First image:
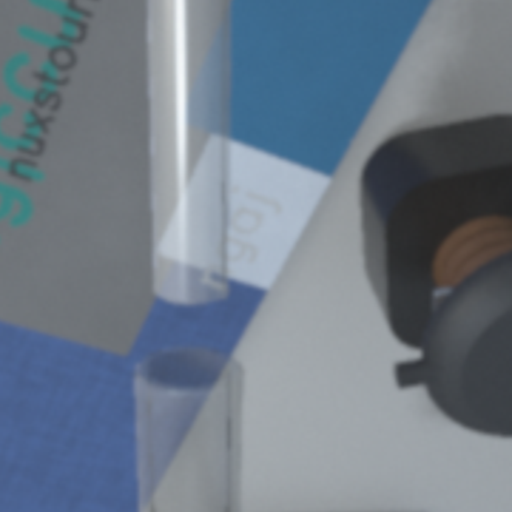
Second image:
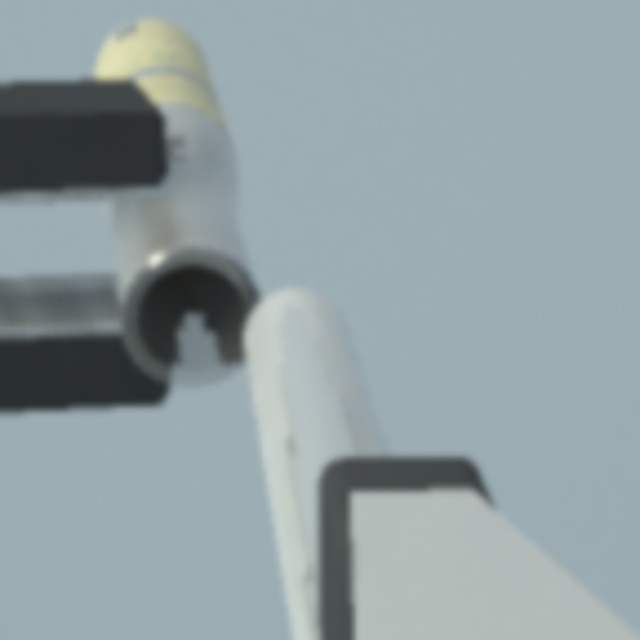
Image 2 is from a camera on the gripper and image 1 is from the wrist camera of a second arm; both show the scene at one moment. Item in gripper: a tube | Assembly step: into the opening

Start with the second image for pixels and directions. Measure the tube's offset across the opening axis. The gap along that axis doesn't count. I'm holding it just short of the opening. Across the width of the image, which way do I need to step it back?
To the left.
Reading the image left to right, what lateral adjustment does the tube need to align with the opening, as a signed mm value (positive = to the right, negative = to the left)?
-8.7 mm
